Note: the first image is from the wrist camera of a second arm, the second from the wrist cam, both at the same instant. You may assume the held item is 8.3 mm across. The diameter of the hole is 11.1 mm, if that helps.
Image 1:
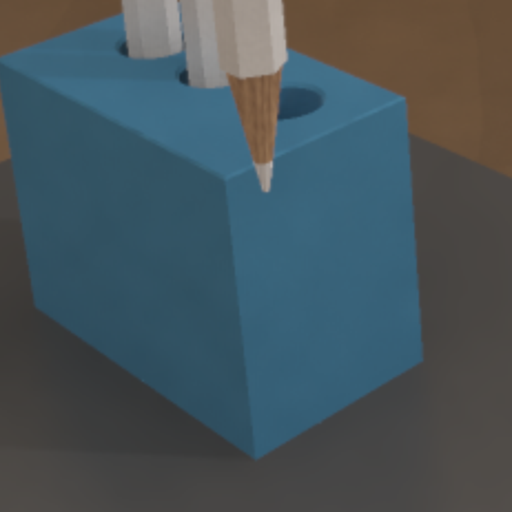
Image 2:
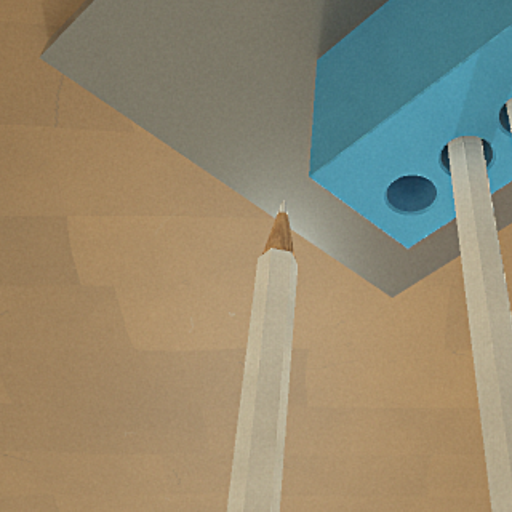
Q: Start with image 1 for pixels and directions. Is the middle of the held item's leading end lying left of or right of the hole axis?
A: left
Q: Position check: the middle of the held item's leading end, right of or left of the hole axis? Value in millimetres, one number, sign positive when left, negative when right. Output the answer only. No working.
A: 3.4
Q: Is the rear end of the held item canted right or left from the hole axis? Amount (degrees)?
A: 0°
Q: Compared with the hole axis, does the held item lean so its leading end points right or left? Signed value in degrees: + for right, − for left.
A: 0
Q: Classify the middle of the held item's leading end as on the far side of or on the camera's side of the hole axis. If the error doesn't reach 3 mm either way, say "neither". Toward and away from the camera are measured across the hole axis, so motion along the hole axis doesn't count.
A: camera's side
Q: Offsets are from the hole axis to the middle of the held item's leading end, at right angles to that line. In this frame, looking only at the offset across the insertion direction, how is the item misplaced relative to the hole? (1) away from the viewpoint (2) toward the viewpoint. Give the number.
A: 2
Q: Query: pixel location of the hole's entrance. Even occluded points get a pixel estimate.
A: [283, 100]
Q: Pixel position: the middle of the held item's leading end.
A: [266, 190]
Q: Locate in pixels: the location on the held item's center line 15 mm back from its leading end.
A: [255, 83]
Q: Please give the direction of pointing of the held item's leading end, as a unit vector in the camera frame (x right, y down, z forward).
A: [0.04, 0.93, 0.36]
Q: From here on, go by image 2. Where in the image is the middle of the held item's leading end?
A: [283, 201]
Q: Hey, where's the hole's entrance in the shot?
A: [411, 195]
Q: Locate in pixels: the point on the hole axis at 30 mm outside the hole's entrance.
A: [418, 303]
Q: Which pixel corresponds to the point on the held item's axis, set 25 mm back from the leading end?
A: [275, 290]
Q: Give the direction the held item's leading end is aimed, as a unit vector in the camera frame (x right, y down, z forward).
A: [-0.01, -0.63, 0.78]
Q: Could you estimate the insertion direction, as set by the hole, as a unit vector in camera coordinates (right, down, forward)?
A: [-0.01, -0.63, 0.78]
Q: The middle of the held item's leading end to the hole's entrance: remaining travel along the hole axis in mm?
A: 1.0 mm
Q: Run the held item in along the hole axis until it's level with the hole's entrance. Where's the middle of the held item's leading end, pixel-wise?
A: [284, 198]
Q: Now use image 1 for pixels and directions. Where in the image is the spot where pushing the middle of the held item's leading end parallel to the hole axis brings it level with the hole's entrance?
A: [266, 197]
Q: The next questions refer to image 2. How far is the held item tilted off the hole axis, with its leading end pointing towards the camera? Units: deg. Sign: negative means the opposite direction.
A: 0
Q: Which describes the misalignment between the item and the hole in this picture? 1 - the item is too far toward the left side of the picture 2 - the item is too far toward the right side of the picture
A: 1
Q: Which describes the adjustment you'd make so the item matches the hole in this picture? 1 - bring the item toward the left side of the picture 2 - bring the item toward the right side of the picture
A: 2
